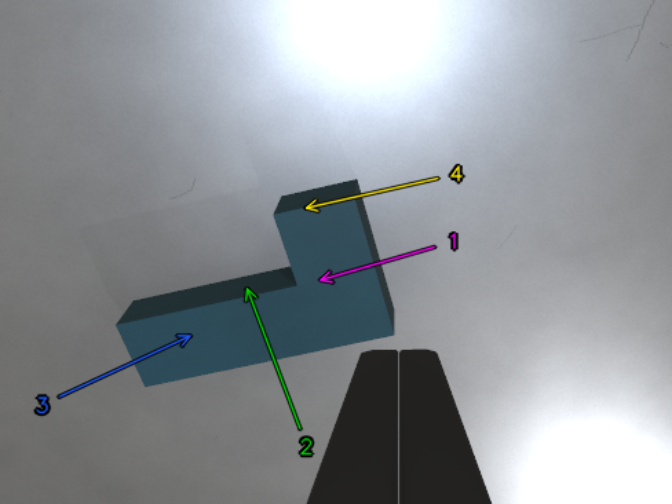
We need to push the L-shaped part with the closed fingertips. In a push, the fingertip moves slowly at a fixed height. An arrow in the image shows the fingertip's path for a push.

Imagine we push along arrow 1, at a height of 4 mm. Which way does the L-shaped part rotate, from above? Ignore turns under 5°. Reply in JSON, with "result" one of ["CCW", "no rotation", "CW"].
{"result": "no rotation"}
